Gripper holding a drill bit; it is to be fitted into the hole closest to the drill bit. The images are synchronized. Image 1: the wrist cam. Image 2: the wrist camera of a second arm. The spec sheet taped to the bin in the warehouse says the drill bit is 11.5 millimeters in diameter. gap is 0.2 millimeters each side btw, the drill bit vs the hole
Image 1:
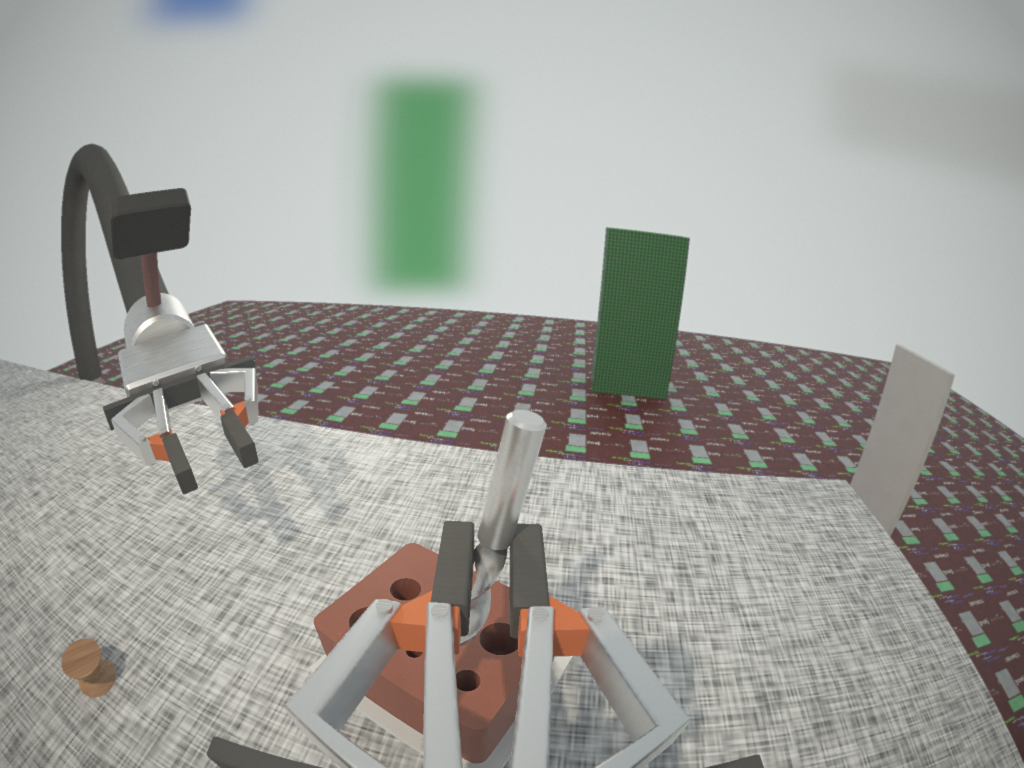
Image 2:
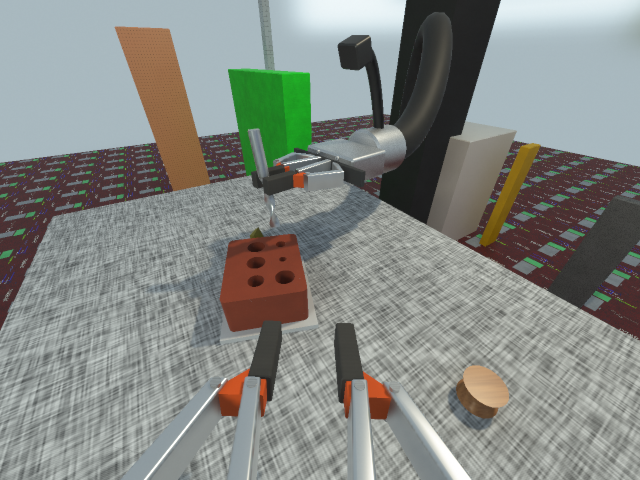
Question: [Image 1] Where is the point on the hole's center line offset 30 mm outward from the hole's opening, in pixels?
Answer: [465, 643]
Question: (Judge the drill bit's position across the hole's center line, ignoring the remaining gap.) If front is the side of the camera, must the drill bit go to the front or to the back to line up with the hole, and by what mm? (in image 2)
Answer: To the back, 2.5 mm.
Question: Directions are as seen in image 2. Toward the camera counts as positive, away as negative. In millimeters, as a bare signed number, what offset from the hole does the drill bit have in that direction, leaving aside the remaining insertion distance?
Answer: 2.5
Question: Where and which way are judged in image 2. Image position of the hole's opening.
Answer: [280, 244]
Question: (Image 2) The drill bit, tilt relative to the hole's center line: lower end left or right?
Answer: Right
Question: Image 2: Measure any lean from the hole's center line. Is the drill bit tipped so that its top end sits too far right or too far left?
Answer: left
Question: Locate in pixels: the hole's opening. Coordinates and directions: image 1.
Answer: [466, 680]
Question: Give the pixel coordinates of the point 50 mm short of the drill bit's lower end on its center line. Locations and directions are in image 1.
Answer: [489, 554]
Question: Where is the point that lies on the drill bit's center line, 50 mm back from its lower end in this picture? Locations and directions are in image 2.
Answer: [265, 183]
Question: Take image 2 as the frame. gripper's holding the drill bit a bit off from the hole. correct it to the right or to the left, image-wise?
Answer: to the right
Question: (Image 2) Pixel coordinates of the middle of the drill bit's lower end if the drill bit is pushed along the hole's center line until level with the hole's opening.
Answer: [277, 245]
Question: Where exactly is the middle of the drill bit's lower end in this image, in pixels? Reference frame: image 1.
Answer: [465, 638]
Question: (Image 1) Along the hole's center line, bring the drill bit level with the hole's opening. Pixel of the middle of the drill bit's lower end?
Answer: [467, 672]
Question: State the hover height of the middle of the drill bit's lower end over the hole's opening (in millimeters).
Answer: 26.9 mm
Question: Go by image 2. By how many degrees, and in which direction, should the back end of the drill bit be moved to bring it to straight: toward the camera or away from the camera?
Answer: 8.7°, toward the camera
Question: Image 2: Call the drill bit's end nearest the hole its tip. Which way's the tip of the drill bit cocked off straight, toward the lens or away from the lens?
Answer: Toward
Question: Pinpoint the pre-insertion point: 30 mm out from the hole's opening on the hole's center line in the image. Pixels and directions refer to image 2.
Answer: [278, 222]
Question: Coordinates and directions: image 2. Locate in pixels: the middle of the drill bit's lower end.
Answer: [275, 226]
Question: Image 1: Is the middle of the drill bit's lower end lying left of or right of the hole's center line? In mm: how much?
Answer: Right, 0.2 mm
